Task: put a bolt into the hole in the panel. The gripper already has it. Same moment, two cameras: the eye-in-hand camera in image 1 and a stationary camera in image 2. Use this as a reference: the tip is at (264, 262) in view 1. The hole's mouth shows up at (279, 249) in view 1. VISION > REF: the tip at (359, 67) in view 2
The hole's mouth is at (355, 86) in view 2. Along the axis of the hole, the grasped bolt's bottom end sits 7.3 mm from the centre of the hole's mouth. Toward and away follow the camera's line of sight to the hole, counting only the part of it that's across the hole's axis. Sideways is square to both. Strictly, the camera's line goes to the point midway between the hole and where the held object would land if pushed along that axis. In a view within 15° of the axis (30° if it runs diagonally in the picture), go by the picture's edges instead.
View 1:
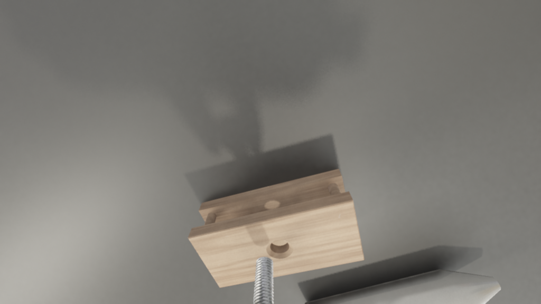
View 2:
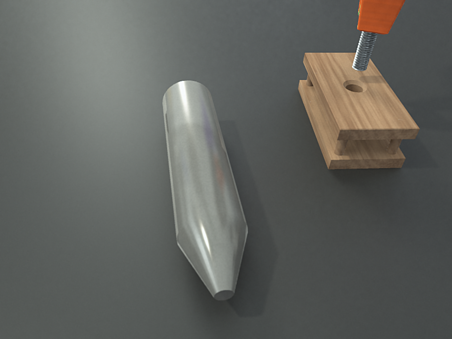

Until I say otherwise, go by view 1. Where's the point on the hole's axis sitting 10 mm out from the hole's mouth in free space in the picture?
(280, 267)

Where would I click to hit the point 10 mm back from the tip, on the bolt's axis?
(264, 282)

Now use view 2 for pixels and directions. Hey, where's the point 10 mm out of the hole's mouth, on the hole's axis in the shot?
(360, 69)

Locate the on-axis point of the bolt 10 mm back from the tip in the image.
(364, 50)

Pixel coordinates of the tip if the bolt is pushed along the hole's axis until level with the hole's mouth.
(355, 79)

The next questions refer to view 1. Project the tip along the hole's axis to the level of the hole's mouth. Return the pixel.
(265, 249)

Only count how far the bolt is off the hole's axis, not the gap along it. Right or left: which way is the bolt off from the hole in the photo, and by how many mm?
Left, 7.0 mm

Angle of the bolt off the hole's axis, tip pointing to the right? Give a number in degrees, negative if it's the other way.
0

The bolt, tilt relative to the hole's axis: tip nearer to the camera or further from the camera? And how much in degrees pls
0°

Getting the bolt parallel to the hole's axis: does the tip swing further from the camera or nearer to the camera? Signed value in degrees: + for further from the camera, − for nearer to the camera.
0
